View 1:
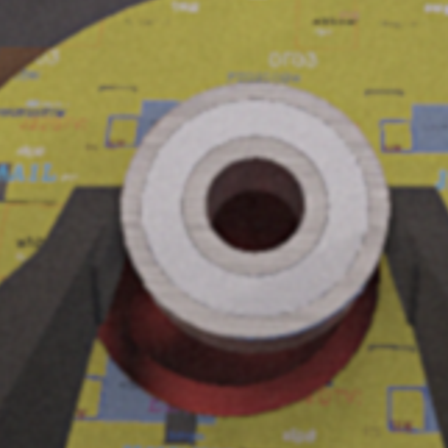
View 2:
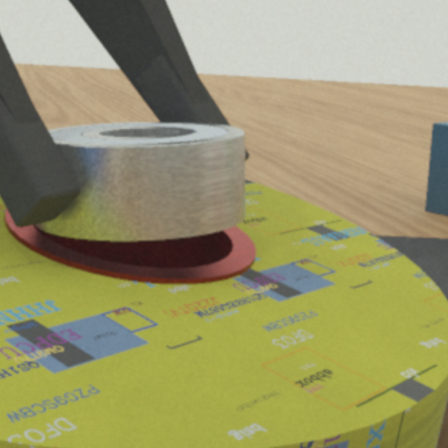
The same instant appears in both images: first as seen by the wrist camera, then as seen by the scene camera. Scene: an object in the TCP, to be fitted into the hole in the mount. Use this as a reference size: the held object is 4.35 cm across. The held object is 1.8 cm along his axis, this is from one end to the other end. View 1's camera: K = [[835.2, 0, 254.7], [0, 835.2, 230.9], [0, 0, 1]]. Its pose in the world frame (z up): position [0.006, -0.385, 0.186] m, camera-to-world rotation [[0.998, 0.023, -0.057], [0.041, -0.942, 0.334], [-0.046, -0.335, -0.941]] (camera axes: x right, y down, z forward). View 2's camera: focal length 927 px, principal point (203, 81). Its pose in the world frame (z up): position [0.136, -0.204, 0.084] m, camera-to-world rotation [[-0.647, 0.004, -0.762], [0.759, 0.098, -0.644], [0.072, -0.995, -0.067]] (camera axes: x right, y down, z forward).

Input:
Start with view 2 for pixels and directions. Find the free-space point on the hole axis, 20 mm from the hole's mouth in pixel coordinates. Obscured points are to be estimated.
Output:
(148, 138)

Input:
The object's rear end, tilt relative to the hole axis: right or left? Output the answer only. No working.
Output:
left

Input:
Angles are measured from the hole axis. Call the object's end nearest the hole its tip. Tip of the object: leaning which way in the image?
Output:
Right

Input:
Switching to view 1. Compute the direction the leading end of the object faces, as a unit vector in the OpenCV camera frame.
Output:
[0.00, 0.27, 0.96]

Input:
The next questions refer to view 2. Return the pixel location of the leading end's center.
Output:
(140, 216)

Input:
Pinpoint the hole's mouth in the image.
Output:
(132, 227)

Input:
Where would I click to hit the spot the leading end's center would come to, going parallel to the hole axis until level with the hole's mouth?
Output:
(136, 238)

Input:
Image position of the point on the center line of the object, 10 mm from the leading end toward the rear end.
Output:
(139, 168)

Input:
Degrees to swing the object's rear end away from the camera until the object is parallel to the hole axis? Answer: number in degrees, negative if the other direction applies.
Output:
-6

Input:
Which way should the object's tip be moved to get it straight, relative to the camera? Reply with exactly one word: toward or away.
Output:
away

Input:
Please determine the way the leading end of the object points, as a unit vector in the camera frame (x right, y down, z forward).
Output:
[0.01, 1.00, 0.06]

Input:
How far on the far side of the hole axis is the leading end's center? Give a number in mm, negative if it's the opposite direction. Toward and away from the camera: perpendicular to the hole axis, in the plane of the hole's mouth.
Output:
-6.6

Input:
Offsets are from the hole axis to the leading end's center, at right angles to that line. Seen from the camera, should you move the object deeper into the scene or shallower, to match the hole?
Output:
Deeper

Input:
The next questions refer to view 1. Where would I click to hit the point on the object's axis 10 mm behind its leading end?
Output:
(255, 217)

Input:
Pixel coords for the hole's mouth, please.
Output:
(233, 270)

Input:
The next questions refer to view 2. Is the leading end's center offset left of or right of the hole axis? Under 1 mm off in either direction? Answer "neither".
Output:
right

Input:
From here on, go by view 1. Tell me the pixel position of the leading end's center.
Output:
(255, 233)

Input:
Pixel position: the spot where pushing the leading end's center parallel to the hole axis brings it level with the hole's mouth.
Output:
(256, 245)

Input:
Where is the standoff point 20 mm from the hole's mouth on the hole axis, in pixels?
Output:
(225, 218)

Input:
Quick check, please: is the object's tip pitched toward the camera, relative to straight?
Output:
No

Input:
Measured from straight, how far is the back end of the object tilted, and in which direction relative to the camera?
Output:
13°, toward the camera
